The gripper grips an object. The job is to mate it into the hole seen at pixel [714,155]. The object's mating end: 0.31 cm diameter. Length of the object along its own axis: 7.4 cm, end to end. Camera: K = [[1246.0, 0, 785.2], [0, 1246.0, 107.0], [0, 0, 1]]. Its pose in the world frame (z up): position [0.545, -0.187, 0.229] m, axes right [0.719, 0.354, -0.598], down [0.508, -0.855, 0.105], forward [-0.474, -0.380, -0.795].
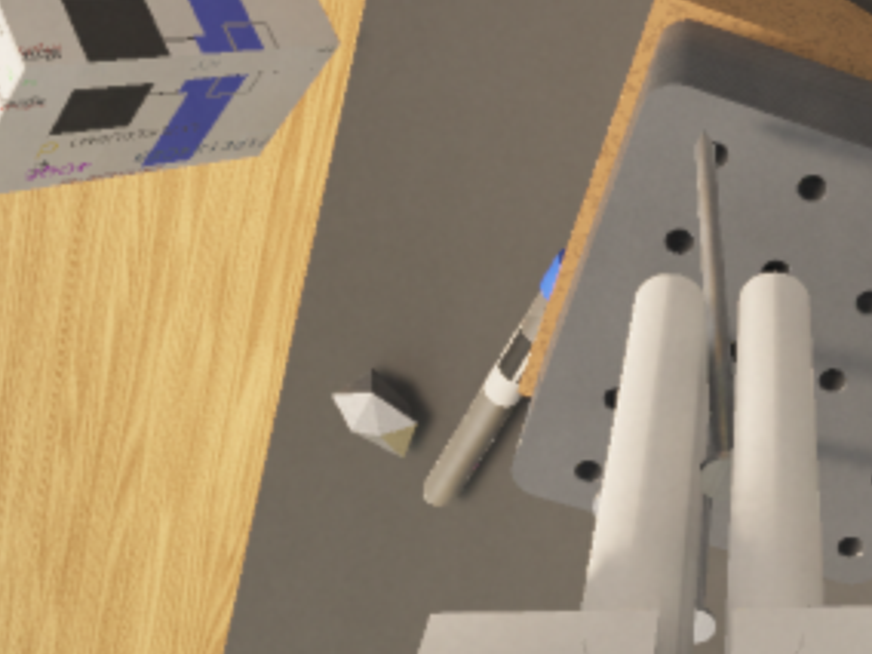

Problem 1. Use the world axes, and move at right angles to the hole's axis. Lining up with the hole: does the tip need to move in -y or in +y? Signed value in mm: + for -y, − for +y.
+6.9

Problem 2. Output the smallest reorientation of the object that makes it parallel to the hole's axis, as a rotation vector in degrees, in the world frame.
[-4, -7, 4]

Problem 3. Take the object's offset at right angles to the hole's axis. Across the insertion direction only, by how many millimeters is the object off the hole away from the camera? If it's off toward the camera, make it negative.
-7.6 mm

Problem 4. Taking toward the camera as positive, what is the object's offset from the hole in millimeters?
7.6 mm

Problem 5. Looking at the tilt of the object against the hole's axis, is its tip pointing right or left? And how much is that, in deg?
left, 5.9 deg

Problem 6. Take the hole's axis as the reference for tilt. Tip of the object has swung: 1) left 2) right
1

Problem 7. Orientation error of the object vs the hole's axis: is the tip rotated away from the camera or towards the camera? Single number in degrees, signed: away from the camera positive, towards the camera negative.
-7.0

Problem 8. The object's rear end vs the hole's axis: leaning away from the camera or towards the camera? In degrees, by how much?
away, 7.0 deg
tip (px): (704, 131)
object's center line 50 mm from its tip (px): (718, 338)
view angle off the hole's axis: 26.4 deg
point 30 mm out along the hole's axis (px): (704, 244)
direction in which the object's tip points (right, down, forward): [-0.09, -0.52, 0.85]
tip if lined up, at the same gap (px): (712, 173)
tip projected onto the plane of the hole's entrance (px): (706, 114)
